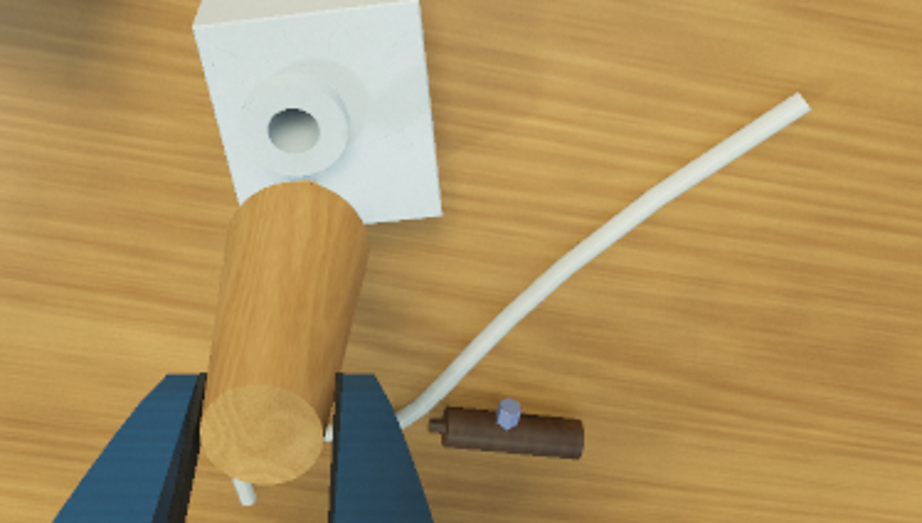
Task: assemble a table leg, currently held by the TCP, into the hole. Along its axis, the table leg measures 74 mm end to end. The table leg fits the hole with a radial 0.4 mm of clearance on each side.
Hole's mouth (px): [293, 131]
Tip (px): [306, 201]
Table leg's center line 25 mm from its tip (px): [295, 259]
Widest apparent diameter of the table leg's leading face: 48 px
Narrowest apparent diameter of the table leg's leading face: 43 px
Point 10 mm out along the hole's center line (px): [290, 158]
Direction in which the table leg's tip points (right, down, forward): [0.01, -0.40, 0.92]
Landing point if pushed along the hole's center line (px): [309, 170]

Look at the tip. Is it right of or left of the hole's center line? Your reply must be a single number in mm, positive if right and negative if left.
4.3

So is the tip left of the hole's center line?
No

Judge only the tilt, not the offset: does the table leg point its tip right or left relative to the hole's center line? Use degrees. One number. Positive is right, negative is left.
2

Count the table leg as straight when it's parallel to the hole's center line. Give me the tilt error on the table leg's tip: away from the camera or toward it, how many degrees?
Away from the camera, 12°

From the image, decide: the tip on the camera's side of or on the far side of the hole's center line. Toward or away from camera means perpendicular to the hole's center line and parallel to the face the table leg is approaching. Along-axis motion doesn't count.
Far side

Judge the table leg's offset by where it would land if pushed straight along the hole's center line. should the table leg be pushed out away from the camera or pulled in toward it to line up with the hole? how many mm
pulled in toward the camera, 9.2 mm
